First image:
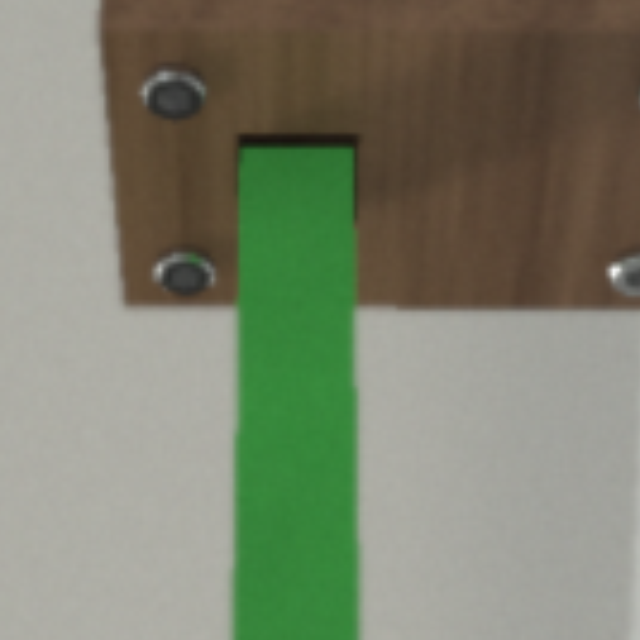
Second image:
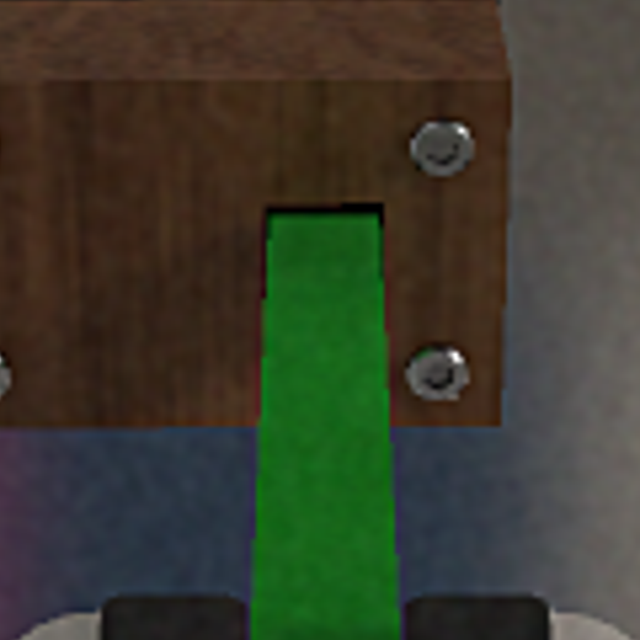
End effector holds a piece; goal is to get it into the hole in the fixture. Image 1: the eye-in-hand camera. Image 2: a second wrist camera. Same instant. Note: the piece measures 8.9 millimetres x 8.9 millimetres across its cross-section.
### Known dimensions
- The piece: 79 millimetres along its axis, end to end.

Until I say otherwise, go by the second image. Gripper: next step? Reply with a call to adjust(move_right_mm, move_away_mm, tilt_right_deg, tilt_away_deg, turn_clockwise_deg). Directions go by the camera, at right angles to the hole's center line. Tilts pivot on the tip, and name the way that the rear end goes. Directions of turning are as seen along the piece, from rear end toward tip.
adjust(-0.1, -0.1, 0, 0, 0)
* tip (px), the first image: (296, 188)
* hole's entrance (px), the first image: (297, 178)
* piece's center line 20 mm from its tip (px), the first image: (296, 382)
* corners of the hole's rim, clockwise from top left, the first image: (235, 134), (359, 134), (357, 221), (238, 221)
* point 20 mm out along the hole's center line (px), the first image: (297, 372)
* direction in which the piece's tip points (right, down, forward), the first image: [0.00, -0.86, 0.51]
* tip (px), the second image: (324, 266)
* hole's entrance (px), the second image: (323, 259)
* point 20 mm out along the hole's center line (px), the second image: (324, 365)
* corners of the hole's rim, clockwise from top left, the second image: (263, 204), (383, 203), (382, 313), (264, 313)
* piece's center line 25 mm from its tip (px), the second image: (324, 405)
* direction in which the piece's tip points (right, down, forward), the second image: [0.00, -0.49, 0.87]
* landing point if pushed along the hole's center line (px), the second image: (324, 260)
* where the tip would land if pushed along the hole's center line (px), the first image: (296, 177)
